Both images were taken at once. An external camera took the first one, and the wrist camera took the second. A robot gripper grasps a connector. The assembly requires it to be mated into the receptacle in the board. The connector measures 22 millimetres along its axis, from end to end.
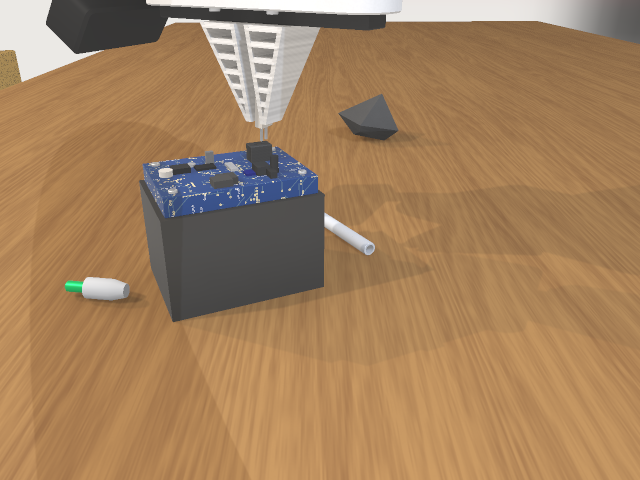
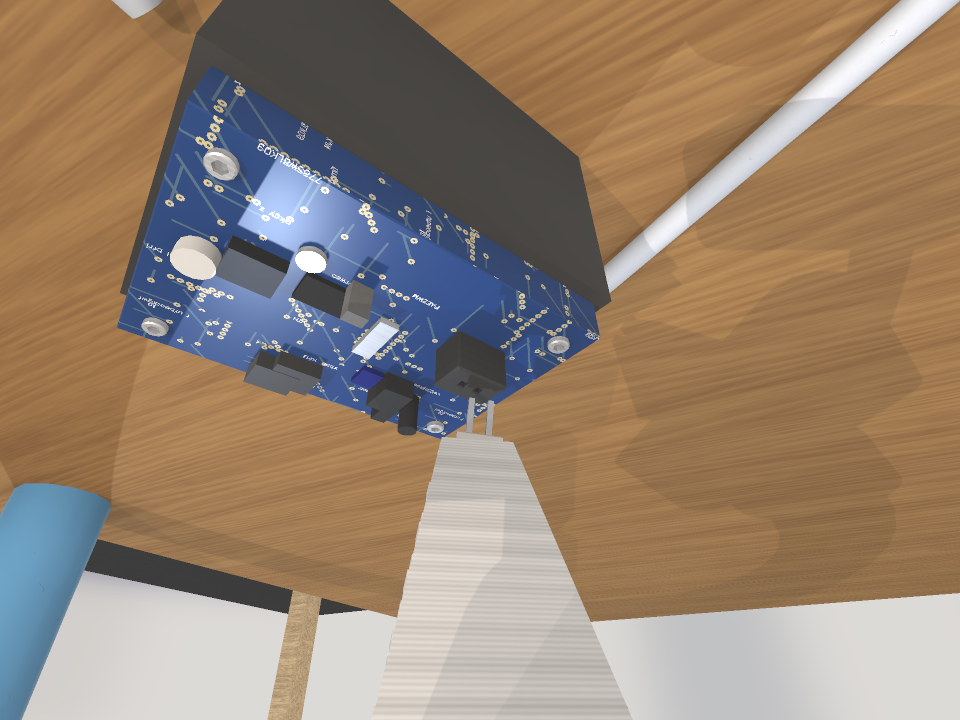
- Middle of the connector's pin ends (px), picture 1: (263, 139)
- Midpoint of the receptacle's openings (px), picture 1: (258, 143)
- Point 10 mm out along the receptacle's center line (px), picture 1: (258, 123)
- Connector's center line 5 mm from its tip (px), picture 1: (263, 130)
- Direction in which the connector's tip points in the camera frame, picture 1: [-0.05, 0.84, 0.54]
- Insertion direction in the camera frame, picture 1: [0.00, 0.91, 0.42]
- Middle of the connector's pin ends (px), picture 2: (481, 400)
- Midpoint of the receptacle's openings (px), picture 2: (470, 388)
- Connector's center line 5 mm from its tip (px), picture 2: (479, 426)
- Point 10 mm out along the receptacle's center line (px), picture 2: (470, 437)
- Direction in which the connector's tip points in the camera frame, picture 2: [0.09, -0.86, 0.50]
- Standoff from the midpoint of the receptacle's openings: 1.7 mm
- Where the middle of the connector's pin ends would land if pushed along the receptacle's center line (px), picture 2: (481, 392)
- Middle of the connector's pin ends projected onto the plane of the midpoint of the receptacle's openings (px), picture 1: (263, 143)
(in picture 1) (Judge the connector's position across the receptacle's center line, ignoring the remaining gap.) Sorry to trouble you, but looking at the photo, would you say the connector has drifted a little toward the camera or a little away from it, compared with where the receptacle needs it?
away
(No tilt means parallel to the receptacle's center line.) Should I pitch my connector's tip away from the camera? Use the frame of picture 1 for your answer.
No.
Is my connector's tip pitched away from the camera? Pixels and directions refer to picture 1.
Yes.
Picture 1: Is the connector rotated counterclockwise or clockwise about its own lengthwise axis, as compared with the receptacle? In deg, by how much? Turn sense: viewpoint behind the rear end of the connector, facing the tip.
Counterclockwise, 29°
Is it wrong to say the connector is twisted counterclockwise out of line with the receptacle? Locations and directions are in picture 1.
No
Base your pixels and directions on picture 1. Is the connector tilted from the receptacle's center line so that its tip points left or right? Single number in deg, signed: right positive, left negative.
-2
